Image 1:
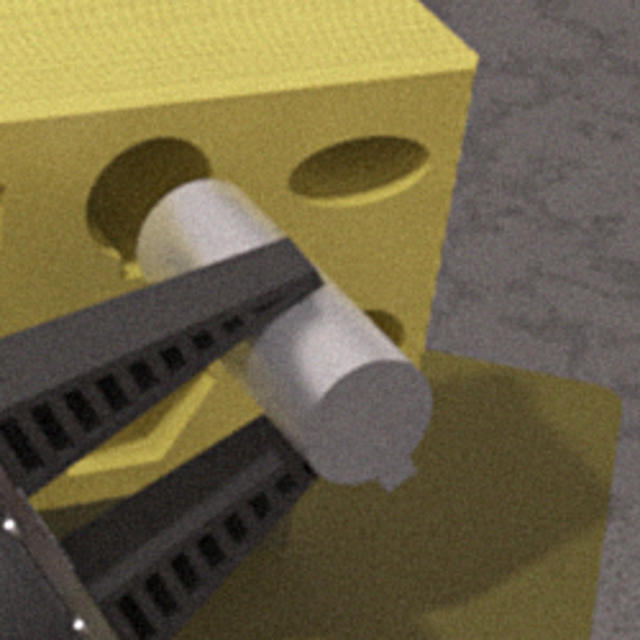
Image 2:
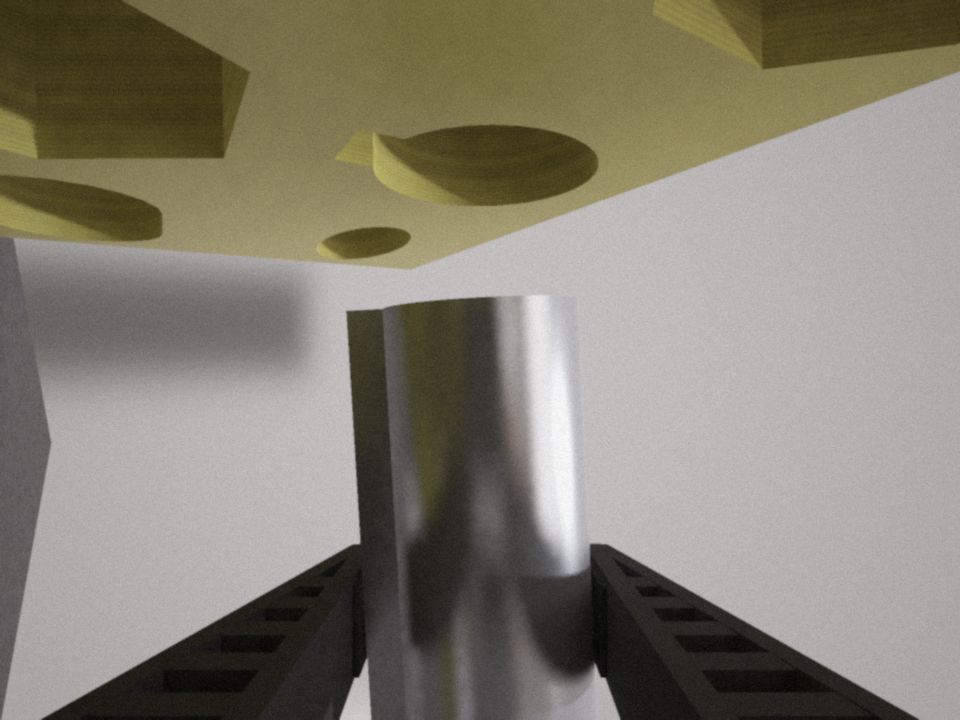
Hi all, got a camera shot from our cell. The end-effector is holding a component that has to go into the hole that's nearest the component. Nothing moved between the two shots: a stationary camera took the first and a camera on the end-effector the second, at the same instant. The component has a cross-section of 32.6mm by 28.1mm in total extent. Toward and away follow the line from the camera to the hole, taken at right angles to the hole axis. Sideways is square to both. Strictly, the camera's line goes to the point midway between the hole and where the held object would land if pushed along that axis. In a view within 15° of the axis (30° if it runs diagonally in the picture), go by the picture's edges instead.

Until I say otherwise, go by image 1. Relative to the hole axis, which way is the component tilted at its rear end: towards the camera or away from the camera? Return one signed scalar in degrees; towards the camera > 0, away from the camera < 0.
1.9
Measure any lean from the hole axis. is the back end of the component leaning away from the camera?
no
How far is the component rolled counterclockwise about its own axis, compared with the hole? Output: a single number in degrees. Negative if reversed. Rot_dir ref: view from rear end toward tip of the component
31.9
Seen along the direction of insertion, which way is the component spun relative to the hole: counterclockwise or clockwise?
It's spun counterclockwise.
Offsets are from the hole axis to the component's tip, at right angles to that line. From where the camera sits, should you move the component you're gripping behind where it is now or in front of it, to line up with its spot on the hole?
In front
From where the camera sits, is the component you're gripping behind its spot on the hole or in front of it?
Behind
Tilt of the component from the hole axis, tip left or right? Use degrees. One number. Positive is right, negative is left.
-1.7
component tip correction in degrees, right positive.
1.7
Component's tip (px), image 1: (196, 238)
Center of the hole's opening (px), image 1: (150, 198)
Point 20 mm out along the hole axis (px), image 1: (189, 244)
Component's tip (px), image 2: (479, 305)
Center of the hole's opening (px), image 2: (486, 174)
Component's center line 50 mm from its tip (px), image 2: (497, 642)
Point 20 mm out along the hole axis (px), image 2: (488, 316)
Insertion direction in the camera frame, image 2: [-0.02, -1.00, -0.01]
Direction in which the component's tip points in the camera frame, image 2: [-0.05, -1.00, -0.03]
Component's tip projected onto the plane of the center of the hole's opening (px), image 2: (478, 179)
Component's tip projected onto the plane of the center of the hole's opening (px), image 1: (161, 196)
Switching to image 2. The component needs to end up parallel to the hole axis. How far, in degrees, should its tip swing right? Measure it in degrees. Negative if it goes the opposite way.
2.1
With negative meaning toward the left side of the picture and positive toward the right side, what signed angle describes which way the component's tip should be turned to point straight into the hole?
+2.1°
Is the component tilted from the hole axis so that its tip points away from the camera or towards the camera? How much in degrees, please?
Towards, 1.4°
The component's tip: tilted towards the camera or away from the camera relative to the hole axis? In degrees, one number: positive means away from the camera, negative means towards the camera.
-1.4
